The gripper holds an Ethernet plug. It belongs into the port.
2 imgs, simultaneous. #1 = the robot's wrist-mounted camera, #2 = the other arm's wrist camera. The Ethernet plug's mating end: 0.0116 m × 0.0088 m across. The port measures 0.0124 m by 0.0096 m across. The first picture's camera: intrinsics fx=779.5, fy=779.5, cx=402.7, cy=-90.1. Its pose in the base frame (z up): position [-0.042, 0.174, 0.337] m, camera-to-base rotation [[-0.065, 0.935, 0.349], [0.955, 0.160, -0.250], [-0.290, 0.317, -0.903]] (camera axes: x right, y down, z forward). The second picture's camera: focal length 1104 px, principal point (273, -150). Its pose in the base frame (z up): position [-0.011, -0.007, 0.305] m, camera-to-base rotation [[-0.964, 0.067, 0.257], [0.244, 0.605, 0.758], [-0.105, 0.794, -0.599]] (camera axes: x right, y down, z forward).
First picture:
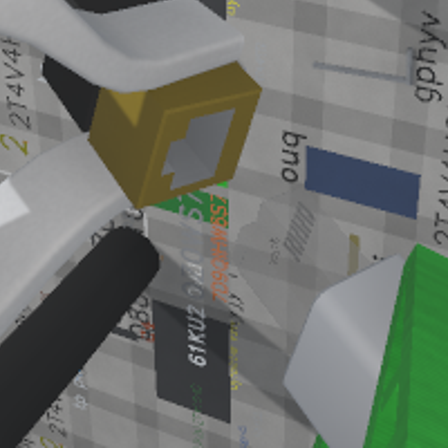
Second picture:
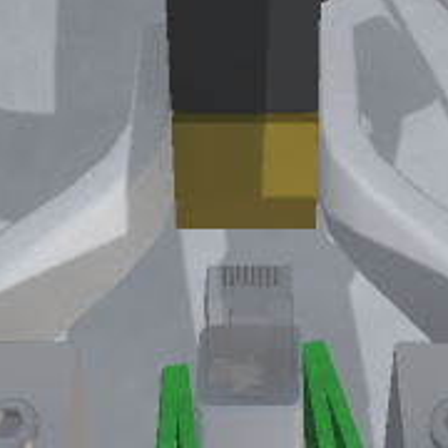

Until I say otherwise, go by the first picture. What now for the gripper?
It's lined up and straight, so guide it straight in.
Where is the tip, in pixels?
(269, 227)
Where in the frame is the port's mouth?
(202, 149)
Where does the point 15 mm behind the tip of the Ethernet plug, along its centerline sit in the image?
(341, 314)
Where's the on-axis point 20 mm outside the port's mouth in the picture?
(283, 247)
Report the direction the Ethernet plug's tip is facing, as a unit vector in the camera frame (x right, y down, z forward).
[-0.67, -0.45, 0.59]
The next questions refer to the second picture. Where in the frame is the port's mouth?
(247, 185)
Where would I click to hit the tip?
(249, 282)
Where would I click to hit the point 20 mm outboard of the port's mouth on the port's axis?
(249, 302)
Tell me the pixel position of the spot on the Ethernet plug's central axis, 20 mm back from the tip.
(250, 389)
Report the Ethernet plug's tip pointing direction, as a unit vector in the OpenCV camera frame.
[0.00, -0.91, -0.41]
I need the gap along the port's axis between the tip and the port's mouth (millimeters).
16.5
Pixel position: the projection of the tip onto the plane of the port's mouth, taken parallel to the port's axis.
(247, 184)
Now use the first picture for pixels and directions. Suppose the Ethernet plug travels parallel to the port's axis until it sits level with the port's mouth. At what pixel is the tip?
(204, 148)
